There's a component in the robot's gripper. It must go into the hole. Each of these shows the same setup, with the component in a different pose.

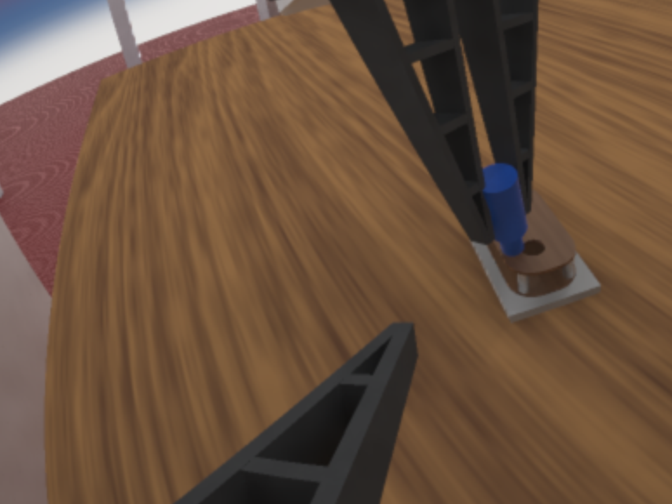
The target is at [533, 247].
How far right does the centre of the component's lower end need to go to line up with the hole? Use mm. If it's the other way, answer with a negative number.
8.7
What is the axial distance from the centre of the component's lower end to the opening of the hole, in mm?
1.9

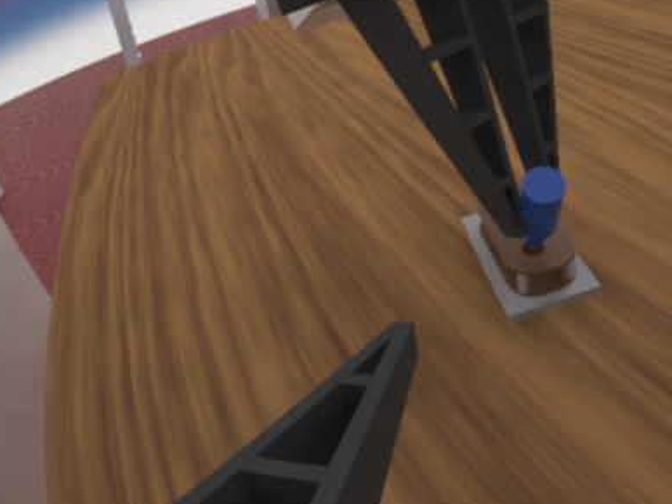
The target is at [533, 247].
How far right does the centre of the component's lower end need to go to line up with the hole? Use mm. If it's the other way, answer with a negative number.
-1.2
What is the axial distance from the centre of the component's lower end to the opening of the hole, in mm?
3.9

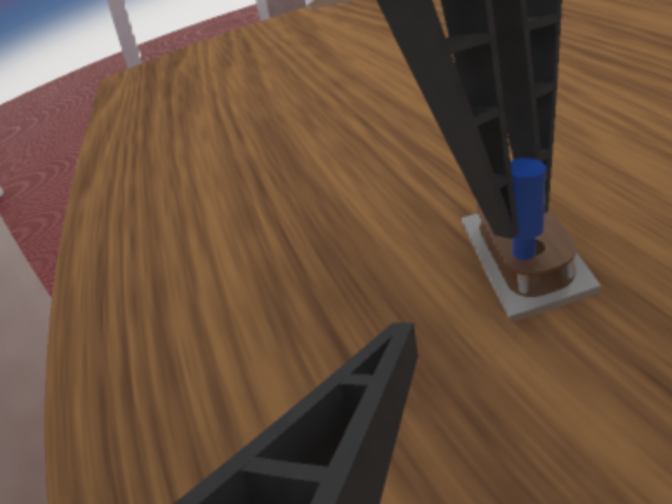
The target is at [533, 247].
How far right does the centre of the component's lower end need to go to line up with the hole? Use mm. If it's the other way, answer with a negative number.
4.2
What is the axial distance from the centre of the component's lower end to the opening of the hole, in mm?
0.7

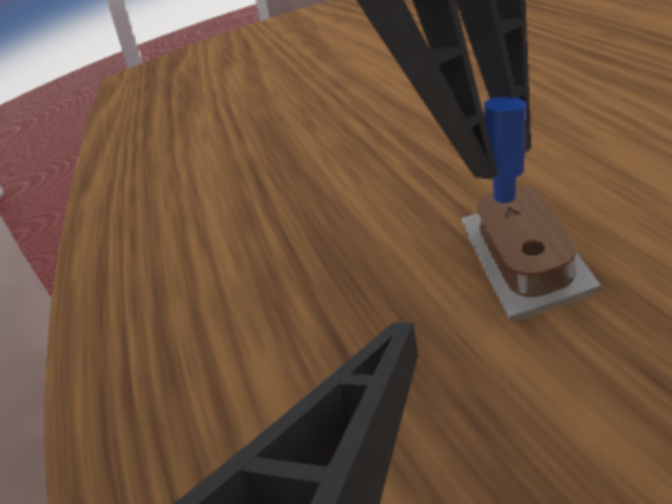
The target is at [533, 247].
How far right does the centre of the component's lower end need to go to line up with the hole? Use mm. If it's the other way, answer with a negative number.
10.6
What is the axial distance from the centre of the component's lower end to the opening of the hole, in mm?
23.3

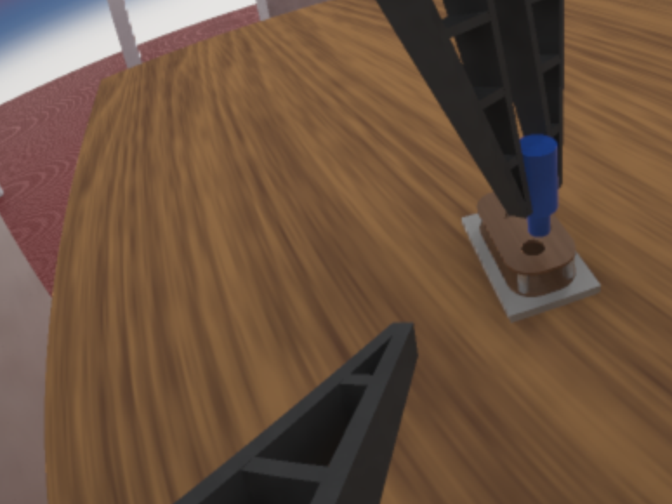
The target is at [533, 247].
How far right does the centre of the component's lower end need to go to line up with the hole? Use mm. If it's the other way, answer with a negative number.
-3.0
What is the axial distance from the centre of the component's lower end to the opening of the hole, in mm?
10.5

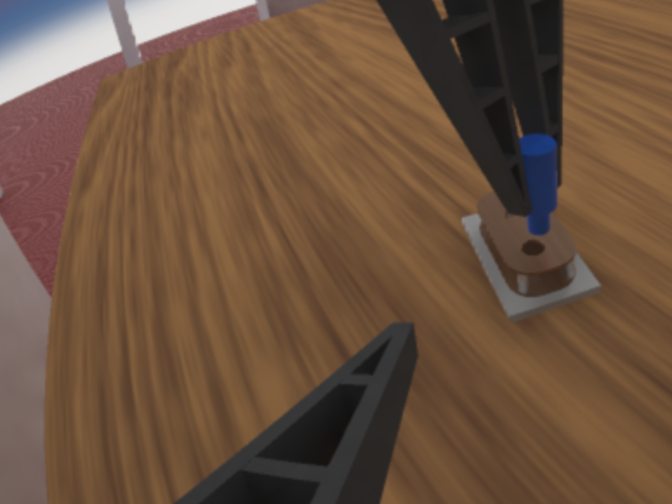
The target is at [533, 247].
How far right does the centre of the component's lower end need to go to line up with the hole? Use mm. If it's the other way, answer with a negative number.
-2.9
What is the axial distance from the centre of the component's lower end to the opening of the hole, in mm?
9.5

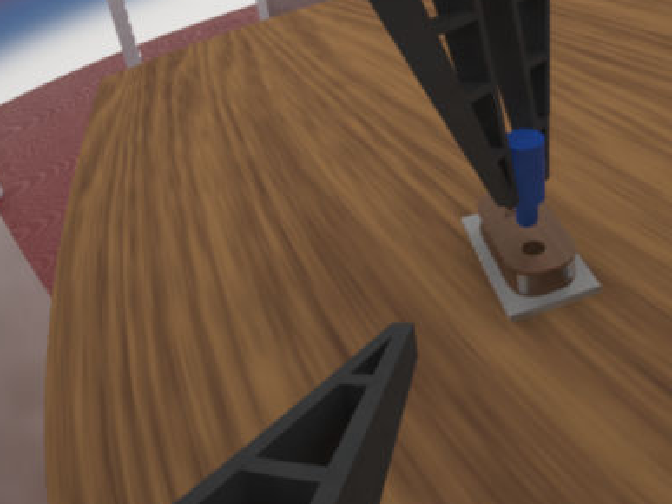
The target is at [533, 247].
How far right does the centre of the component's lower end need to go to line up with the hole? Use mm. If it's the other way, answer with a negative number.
2.0
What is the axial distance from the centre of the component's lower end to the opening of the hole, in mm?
8.6

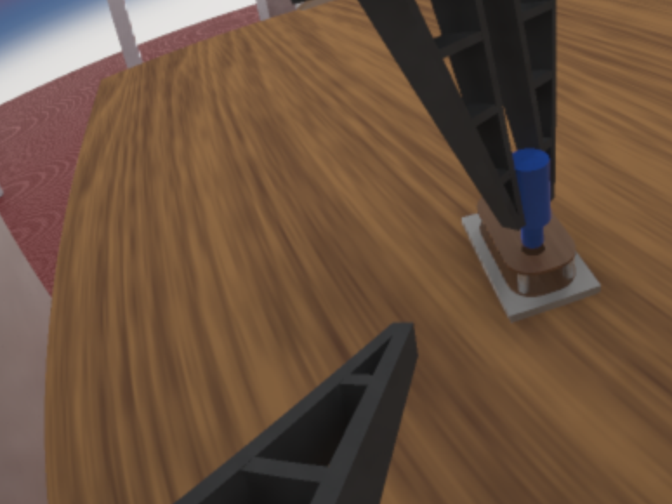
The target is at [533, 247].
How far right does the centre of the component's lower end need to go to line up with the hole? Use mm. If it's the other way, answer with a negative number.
0.0
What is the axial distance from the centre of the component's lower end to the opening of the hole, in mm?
3.6
